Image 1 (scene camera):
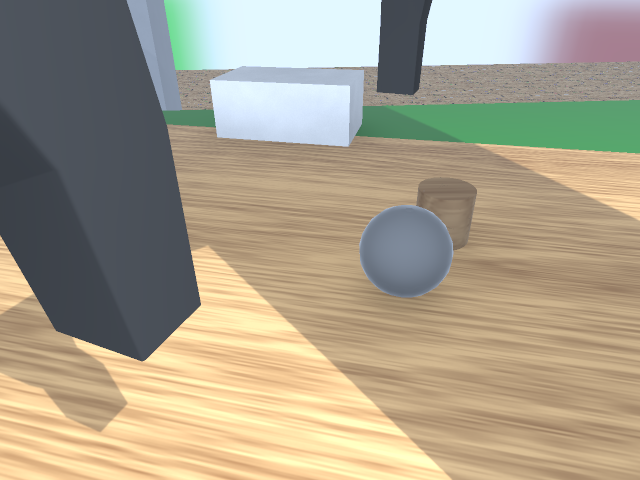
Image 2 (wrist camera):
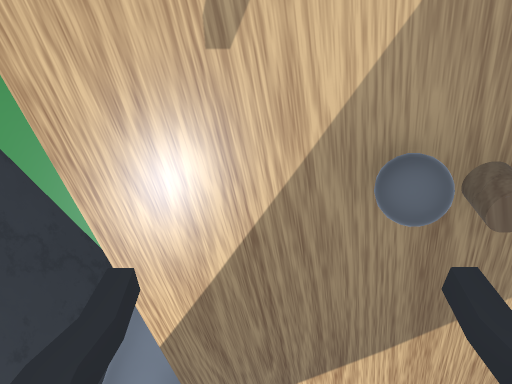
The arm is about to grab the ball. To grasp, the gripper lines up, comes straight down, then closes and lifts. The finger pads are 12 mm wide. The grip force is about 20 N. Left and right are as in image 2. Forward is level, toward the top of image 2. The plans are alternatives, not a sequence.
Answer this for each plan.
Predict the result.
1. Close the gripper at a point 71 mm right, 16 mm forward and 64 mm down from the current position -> A finger catches its edge, and pushes it aside.
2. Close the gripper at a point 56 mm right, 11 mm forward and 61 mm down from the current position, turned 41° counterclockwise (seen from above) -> It slips out as the fingers close.
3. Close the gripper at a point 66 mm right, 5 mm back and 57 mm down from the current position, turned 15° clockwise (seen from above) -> A finger hits the wooden cylinder on the way in.
